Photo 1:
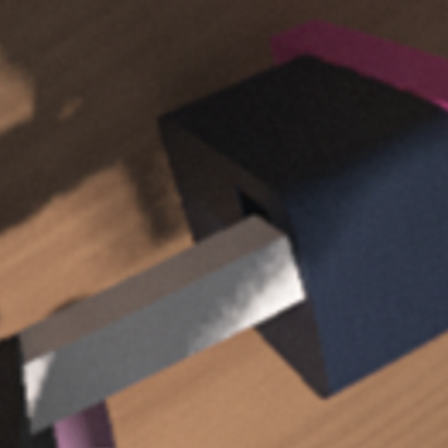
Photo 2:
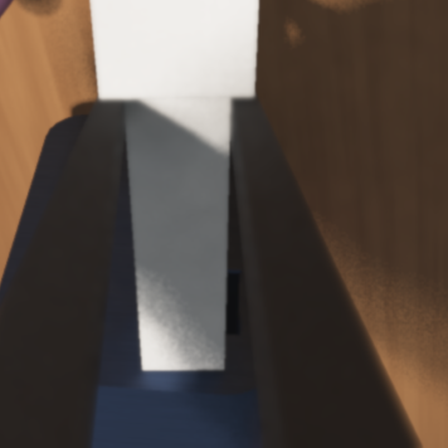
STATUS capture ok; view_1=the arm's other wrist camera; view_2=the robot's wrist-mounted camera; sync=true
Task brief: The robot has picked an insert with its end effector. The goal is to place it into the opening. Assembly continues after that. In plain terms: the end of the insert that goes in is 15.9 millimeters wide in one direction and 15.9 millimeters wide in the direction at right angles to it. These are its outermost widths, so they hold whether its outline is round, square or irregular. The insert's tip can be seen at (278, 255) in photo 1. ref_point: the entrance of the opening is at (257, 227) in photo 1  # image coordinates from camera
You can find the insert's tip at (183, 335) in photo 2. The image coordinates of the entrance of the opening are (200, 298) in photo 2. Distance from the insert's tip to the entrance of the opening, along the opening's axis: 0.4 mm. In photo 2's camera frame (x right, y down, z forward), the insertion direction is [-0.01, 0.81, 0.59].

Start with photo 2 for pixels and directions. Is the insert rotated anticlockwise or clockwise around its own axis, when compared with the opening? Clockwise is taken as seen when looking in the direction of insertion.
anticlockwise
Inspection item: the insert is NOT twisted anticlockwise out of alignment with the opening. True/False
False
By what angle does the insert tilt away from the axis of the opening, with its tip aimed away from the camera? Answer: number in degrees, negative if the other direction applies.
0
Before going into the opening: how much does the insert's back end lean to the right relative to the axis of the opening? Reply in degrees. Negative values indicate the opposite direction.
-1
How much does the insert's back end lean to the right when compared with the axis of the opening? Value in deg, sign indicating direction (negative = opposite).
-1
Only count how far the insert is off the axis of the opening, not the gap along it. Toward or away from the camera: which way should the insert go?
Away from the camera
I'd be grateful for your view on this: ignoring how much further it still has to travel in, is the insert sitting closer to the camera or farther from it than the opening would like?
closer
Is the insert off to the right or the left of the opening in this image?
The left
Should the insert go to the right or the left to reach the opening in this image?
The right
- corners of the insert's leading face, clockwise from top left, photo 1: (254, 215), (285, 235), (303, 297), (272, 273)
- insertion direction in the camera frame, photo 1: [0.91, -0.40, 0.05]
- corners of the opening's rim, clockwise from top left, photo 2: (166, 267), (239, 271), (238, 333), (159, 327)
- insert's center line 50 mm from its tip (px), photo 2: (178, 151)
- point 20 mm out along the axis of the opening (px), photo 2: (203, 233)
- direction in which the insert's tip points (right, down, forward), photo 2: [0.02, 0.80, 0.59]
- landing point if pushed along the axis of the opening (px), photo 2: (183, 336)
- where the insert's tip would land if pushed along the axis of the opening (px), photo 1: (280, 254)
